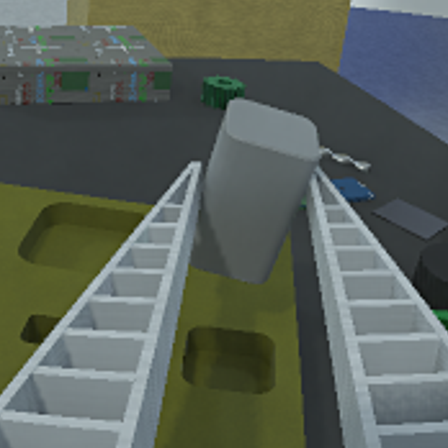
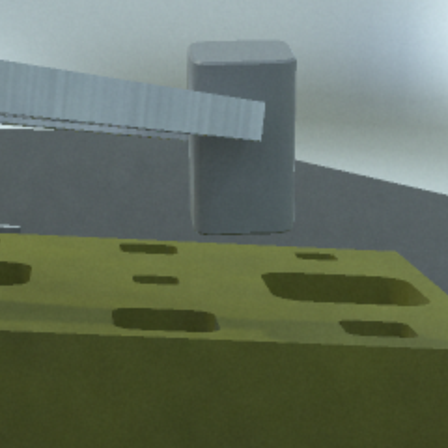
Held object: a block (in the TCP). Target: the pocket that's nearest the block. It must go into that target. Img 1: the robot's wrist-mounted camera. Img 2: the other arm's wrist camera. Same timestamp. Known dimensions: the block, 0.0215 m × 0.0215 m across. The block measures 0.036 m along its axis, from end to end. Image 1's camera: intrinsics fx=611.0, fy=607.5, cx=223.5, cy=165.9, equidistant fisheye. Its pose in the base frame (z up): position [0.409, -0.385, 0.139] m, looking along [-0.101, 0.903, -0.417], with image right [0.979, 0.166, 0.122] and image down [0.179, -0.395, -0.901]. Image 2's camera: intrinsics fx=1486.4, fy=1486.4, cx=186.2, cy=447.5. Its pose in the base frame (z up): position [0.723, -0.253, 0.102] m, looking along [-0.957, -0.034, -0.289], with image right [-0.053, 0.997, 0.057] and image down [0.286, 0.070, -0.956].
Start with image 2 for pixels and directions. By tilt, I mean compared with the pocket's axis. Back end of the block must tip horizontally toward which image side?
Right
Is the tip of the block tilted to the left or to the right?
The tip is tilted to the right.
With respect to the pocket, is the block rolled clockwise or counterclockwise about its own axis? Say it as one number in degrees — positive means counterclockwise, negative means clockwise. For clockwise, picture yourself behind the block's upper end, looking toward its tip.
0
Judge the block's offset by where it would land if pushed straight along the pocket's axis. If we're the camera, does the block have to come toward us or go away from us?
toward us
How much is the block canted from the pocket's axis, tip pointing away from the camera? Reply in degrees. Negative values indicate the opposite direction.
10
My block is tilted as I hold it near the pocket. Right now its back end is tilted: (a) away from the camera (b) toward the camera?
b
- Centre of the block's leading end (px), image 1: (227,250)
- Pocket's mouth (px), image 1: (229,358)
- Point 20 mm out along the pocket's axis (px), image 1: (241,296)
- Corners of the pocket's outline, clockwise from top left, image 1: (188,323), (274,334), (276,396), (178,384)
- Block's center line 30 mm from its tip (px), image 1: (265,150)
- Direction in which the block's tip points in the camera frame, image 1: [-0.28, 0.83, 0.48]
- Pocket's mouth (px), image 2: (165,319)
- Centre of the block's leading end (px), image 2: (240,219)
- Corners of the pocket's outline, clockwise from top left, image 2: (111,306), (213,311), (222,333), (113,328)
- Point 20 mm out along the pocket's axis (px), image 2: (170,228)
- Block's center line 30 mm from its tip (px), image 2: (241,81)
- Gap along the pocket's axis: 22.0 mm
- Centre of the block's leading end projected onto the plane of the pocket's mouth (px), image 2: (234,318)
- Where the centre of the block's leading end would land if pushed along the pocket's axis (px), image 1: (217,318)
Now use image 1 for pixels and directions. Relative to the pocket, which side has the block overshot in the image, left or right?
Left
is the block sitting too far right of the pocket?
no
